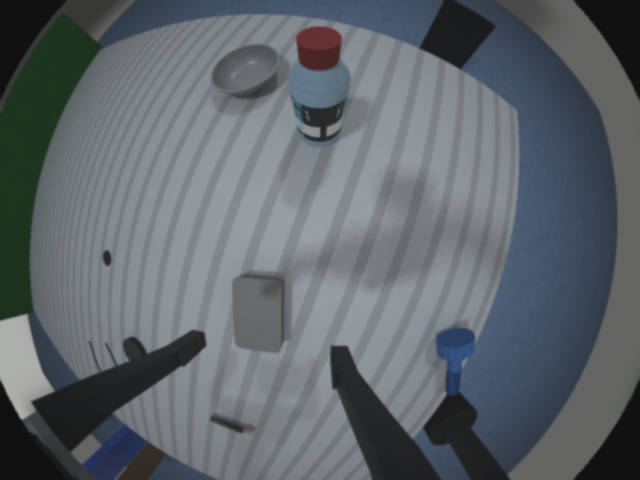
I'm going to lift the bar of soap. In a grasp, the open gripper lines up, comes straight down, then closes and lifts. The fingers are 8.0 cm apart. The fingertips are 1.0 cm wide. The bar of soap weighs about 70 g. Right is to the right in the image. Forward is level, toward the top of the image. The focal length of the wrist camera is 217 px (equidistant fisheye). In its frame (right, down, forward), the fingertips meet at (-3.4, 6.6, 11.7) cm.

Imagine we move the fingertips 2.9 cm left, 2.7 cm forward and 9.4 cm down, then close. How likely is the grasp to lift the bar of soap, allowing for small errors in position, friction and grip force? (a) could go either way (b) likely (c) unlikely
a
